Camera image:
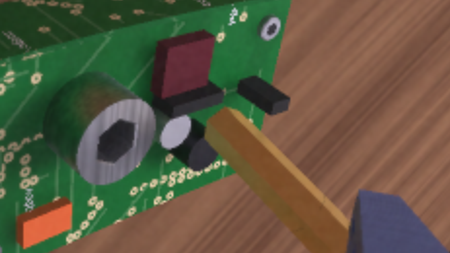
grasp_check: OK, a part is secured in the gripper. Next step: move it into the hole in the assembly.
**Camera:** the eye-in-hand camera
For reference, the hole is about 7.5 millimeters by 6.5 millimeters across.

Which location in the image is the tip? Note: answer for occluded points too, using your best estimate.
(220, 123)

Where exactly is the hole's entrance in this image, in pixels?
(117, 142)

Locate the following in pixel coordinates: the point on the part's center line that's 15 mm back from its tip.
(277, 182)

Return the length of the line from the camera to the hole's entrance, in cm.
11.8 cm

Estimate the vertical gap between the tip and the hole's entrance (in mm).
4.3

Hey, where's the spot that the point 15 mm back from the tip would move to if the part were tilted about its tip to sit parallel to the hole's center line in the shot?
(290, 173)

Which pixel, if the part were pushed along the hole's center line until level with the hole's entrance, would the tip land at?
(202, 110)

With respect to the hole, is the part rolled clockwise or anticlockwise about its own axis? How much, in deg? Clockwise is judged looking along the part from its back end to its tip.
3° anticlockwise

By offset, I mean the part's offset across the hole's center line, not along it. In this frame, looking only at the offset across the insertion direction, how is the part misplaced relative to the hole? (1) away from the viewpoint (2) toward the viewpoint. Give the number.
1

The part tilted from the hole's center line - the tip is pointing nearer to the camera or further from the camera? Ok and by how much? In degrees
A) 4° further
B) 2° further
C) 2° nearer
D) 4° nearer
A

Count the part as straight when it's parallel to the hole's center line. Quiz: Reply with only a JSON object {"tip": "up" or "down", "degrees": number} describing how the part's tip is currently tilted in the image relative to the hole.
{"tip": "up", "degrees": 8}

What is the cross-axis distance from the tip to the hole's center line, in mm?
15.9
